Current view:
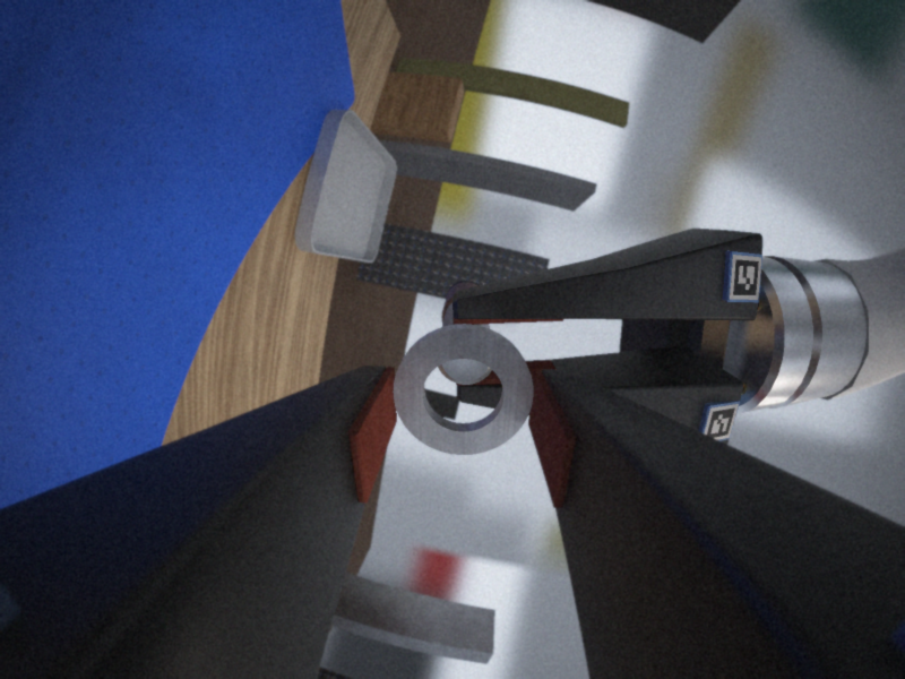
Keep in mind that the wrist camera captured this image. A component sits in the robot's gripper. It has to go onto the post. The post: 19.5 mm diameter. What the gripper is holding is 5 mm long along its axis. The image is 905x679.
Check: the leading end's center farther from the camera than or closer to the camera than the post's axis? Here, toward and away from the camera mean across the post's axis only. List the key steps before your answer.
Leading end at (463, 389), post at (465, 359)
Gap along the axis ≈ 17.6 mm
Pushed straight on, it lands at (463, 366)
Its miss has a component of 7.2 px farther from the camera
Scale that way ≈ 2.94 px/mm
Offset = 7.2 / 2.94 = 2.4 mm
=> farther
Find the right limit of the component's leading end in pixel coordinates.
(530, 389)
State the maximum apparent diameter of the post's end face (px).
49
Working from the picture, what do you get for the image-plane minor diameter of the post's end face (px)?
45
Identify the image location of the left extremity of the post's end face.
(441, 358)
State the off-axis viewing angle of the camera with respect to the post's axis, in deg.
20
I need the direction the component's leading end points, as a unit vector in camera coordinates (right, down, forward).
[0.04, -0.29, 0.96]
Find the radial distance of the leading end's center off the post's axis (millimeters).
2.5
